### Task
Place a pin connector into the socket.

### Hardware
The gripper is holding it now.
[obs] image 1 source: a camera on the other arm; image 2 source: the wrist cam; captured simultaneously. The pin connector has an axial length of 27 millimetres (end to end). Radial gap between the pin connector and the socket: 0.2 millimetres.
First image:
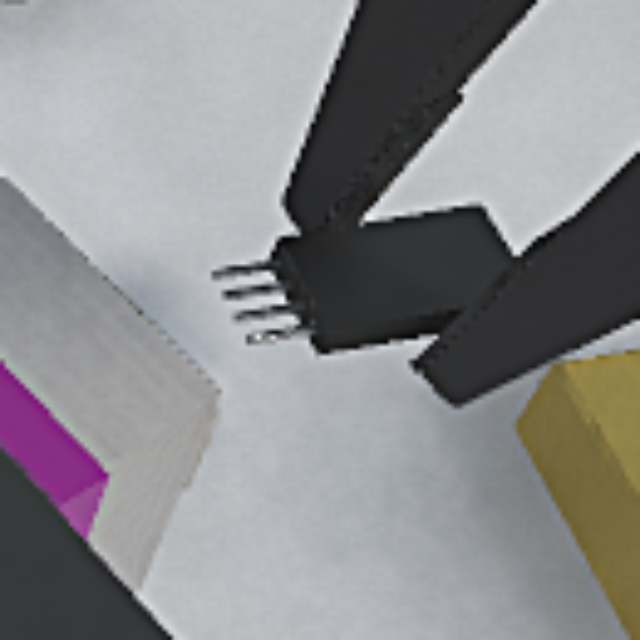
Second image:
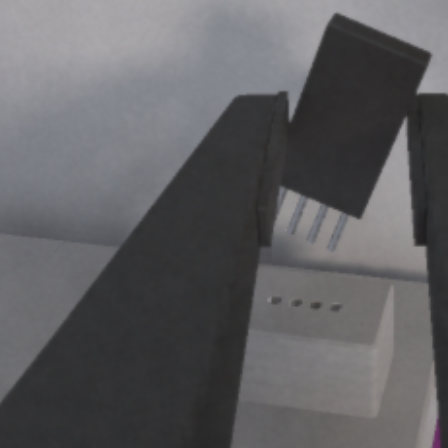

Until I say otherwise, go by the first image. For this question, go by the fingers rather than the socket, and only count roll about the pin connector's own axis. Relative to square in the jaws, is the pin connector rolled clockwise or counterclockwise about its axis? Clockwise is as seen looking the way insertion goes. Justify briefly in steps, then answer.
Across its leading end, its midline runs from (212, 271) to (250, 343)
Square in the fingers, that would run from (215, 265) to (247, 349)
So it's rolled about 12° clockwise
=> Clockwise
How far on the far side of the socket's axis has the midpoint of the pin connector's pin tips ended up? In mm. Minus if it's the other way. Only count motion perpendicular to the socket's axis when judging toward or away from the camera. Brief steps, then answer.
The first image: leading end at (231, 307), socket at (128, 372)
The second image: leading end at (300, 236), socket at (305, 303)
Let g be the gap along the axis, d the offset away from the first image's camera, and s the offset downward in the first image
s ≈ -0.4 mm
In the first image it looks 10.6 mm out along the axis: 0.86 g - 0.51 d = 10.6
In the second image it looks 7.7 mm out along the axis: 0.78 g + 0.63 d + 0.08 s = 7.7
Solving: g = 11.3 mm, d = -1.7 mm
=> -1.7
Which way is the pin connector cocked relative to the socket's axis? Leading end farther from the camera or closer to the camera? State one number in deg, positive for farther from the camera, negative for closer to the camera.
6
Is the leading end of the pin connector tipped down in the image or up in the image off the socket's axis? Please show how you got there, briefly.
Leading end at (231, 307)
20 mm back along its center line: (434, 272)
If it were straight, that would be at (392, 211)
The difference has a component of 73.3 px down in the image
At about 11.02 px/mm, that's 73.3 / 11.02 = 6.7 mm
Its back end leans asin(6.7 / 20) = 20° that way, so its leading end points up in the image
=> Up
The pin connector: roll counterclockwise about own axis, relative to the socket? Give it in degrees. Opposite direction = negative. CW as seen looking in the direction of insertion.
0
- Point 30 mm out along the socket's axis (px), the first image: (374, 228)
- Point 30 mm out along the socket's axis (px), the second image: (295, 85)
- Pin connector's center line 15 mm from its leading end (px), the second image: (343, 131)
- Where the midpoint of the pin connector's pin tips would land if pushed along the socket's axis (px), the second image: (304, 312)
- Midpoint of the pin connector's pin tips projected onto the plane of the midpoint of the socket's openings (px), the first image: (135, 363)
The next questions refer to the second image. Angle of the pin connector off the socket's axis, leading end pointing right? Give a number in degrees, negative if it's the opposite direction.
-20
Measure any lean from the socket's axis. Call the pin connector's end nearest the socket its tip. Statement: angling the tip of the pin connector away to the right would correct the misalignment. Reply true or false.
true
